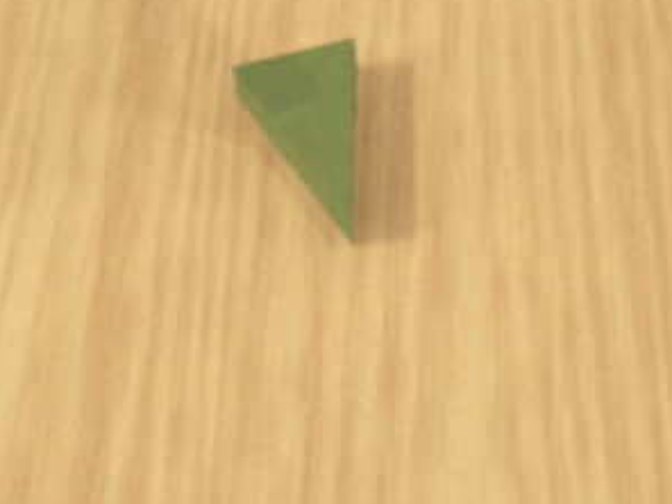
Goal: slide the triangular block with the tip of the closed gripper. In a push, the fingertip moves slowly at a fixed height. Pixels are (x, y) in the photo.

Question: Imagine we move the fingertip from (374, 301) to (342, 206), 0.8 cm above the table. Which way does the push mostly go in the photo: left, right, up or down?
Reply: up

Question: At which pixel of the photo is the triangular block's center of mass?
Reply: (313, 118)

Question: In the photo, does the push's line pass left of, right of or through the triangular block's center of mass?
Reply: Through it

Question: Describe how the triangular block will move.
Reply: It slides along with almost no turn.
